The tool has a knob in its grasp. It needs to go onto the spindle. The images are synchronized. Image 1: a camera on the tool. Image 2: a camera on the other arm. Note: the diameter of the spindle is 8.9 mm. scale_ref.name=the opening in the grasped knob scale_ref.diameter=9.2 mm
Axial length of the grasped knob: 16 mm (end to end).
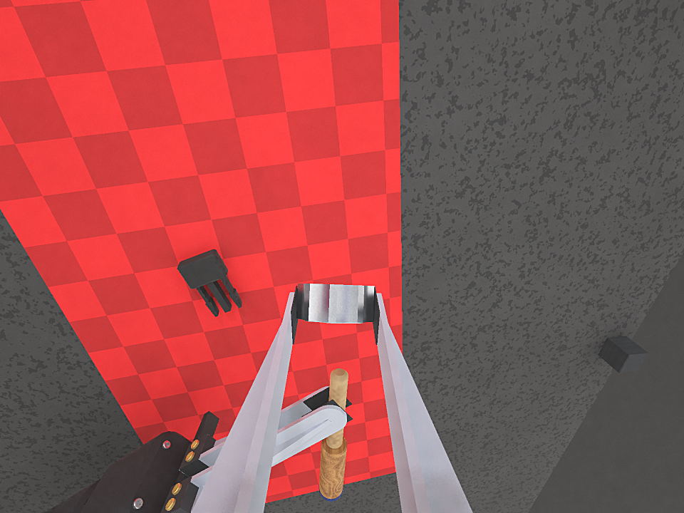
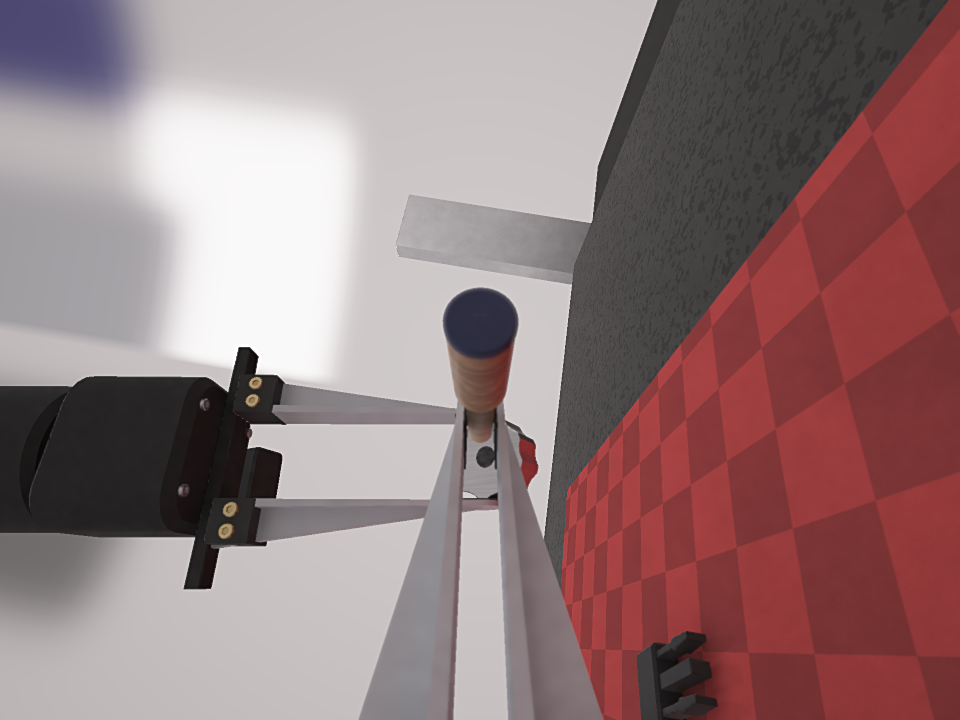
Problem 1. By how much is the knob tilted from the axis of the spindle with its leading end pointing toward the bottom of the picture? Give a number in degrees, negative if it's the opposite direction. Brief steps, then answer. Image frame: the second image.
Leading end at (485, 456)
10 mm back along its center line: (496, 460)
If it were straight, that would be at (485, 461)
The difference has a component of 0.2 px toward the bottom of the picture
At about 2.27 px/mm, that's 0.2 / 2.27 = 0.1 mm
Its back end leans asin(0.1 / 10) = 1° that way, so its leading end points toward the top of the picture
=> -1
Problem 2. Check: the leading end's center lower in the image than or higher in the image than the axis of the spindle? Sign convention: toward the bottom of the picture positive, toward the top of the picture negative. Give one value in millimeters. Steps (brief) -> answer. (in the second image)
Leading end at (485, 456), spindle at (480, 432)
Gap along the axis ≈ 29.5 mm
Pushed straight on, it lands at (486, 441)
Its miss has a component of 9.7 px toward the bottom of the picture
Scale that way ≈ 2.67 px/mm
Offset = 9.7 / 2.67 = 3.6 mm
=> 3.6
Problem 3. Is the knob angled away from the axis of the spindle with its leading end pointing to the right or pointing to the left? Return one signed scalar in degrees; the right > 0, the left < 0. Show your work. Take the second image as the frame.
Leading end at (485, 456)
10 mm back along its center line: (496, 460)
If it were straight, that would be at (485, 461)
The difference has a component of 11.4 px to the right
At about 2.25 px/mm, that's 11.4 / 2.25 = 5.1 mm
Its back end leans asin(5.1 / 10) = 31° that way, so its leading end points to the left
=> -31
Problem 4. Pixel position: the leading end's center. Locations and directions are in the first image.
(335, 319)
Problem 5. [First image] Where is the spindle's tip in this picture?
(339, 372)
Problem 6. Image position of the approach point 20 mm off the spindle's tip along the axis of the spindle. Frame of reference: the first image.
(342, 339)
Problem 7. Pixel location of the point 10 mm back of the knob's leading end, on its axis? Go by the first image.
(336, 297)
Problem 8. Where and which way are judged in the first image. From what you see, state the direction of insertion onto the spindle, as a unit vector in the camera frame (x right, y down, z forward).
[-0.06, 0.90, 0.43]
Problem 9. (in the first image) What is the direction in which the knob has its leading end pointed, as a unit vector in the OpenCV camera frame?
[-0.04, 1.00, -0.09]
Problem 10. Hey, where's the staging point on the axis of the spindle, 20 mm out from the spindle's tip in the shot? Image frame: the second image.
(480, 443)
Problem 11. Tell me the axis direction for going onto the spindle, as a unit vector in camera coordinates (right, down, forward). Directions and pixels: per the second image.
[0.00, -0.37, -0.93]
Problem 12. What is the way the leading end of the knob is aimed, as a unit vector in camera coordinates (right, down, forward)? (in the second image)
[-0.51, -0.33, -0.80]
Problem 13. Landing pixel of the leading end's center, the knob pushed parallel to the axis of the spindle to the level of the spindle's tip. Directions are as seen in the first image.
(332, 368)
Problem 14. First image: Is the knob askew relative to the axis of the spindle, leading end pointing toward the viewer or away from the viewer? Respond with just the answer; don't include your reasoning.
Toward
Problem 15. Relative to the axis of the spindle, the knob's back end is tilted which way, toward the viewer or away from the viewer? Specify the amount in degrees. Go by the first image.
30° away
